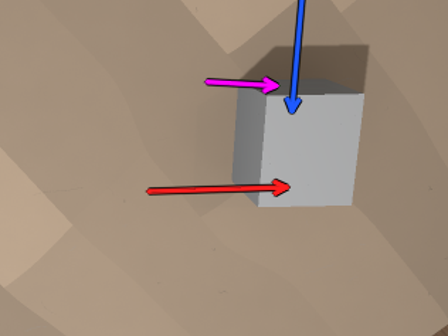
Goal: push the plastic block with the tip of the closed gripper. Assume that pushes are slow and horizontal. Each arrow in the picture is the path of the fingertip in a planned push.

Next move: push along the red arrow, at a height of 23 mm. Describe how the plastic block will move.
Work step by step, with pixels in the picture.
The push goes from (149, 191) to (286, 187).
In the picture, it goes mostly right.
The center of mass is at (292, 140).
The push's line passes below the center of mass.
Pushing right, below the center of mass, turns it counterclockwise.
Answer: It slides, and turns counterclockwise by about 30° (seen from above).
